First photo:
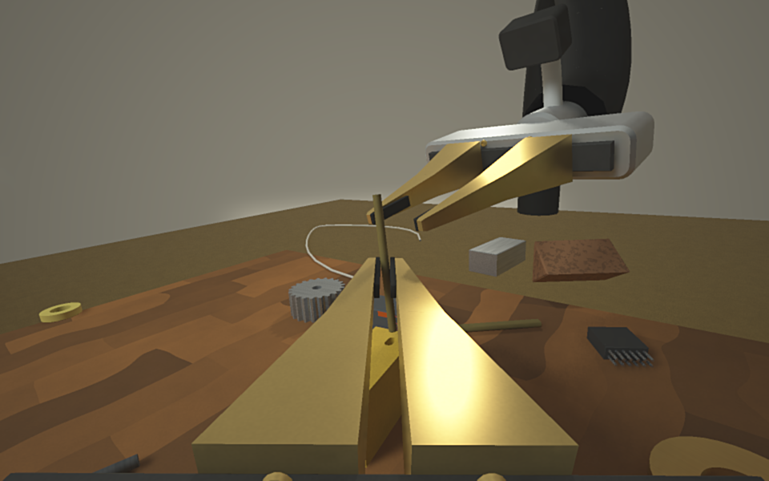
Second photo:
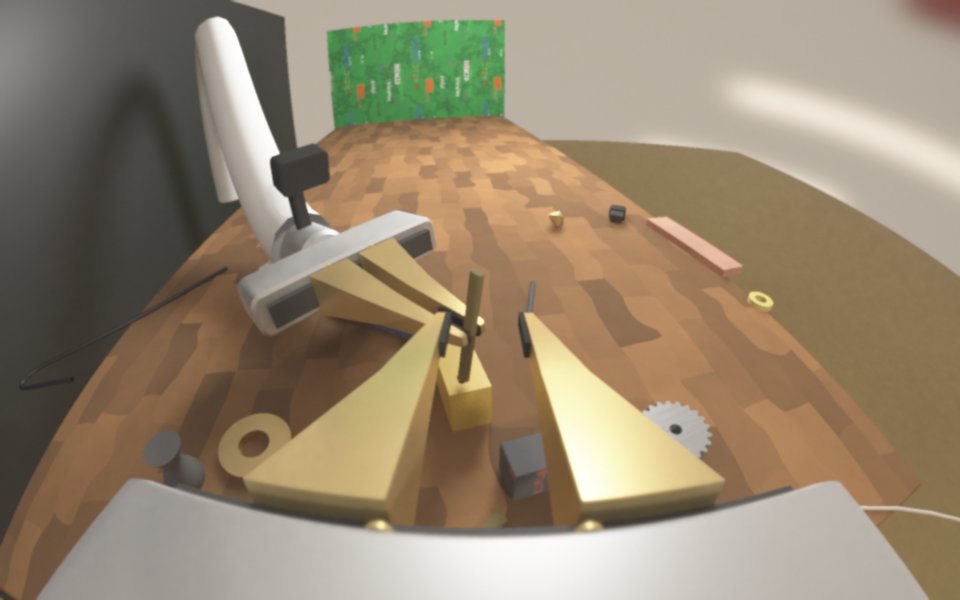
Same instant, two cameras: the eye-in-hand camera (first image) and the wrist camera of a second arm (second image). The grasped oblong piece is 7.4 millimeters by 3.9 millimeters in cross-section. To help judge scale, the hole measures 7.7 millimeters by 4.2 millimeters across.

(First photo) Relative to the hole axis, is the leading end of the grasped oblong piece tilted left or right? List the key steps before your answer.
Leading end at (392, 329)
50 mm back along its center line: (380, 228)
If it were straight, that would be at (387, 229)
The difference has a component of 7.0 px left
At about 2.17 px/mm, that's 7.0 / 2.17 = 3.2 mm
Its back end leans asin(3.2 / 50) = 4° that way, so its leading end points right
Answer: Right

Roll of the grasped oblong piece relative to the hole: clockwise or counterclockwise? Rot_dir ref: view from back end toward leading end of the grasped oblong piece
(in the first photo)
Counterclockwise

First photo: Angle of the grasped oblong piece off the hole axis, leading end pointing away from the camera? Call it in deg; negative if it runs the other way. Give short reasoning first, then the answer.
If it were straight, the grasped oblong piece would be seen about 62° from end-on
It's seen about 69° from end-on
Its back end leans 69 - 62 = 7° farther from the camera, so its leading end points closer to the camera
Answer: -7

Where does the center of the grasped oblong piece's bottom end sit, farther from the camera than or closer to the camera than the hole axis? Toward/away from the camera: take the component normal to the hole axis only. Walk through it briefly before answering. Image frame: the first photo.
The first photo: leading end at (392, 329), hole at (390, 341)
The second photo: leading end at (463, 378), hole at (461, 379)
Let g be the gap along the axis, d the offset away from the first photo's camera, and s the offset to the right in the first photo
s ≈ 1.5 mm
In the first photo it looks 5.4 mm out along the axis: 0.87 g + 0.5 d = 5.4
In the second photo it looks 0.4 mm out along the axis: 0.72 g - 0.52 d - 0.46 s = 0.4
Solving: g = 4.1 mm, d = 3.6 mm
Answer: Farther

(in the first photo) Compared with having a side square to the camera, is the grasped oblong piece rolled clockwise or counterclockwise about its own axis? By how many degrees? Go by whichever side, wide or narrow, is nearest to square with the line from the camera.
Unclear from this view: somewhere between 15° clockwise and 15° counterclockwise. I'd look again from closer, or from another side.

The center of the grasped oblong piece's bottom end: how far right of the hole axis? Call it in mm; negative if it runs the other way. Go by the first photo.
1.5

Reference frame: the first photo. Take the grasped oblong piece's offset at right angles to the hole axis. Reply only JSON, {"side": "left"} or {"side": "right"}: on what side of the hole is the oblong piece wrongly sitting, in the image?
{"side": "right"}
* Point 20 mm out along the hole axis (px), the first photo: (388, 302)
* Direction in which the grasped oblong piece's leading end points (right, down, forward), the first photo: [0.12, 0.99, 0.13]
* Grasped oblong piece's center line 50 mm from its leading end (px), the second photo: (473, 301)
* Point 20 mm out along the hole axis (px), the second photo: (459, 351)
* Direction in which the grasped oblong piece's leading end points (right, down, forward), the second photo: [-0.12, 0.83, 0.55]
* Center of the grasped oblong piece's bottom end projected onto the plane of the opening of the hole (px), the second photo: (463, 383)
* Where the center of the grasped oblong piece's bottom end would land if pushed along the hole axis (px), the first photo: (393, 337)
